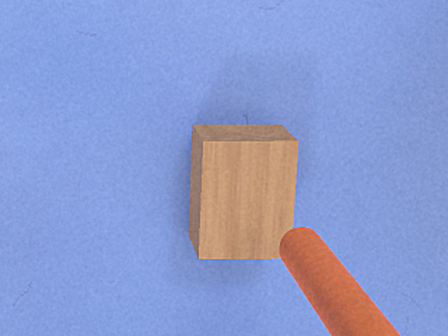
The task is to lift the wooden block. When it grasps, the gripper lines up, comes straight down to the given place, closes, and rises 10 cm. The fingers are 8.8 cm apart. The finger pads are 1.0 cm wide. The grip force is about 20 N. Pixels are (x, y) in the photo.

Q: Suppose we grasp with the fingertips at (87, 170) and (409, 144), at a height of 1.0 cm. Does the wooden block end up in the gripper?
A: Yes
